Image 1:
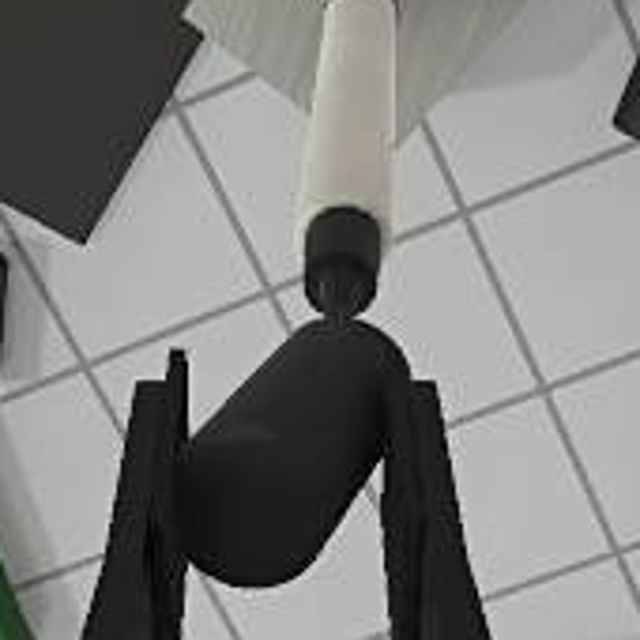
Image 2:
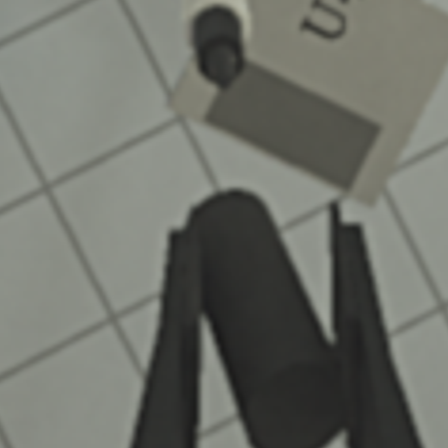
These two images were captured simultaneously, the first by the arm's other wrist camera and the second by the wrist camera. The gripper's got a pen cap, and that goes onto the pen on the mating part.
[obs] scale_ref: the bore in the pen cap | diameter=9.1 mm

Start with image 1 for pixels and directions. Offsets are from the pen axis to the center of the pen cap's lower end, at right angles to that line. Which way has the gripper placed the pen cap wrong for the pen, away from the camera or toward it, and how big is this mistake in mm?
Toward the camera, 6.6 mm.
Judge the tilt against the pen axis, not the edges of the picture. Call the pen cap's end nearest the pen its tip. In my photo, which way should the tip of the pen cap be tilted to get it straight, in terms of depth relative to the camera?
Toward the camera
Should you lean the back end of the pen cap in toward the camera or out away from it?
away
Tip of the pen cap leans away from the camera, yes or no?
Yes
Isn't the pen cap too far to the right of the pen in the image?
Yes
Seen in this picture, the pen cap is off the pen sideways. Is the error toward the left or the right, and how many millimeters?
Toward the right, 0.9 mm
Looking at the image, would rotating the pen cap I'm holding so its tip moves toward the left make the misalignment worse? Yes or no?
No
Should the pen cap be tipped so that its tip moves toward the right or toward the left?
Its tip should move toward the left.
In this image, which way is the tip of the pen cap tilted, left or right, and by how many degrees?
Right, 12.4 degrees
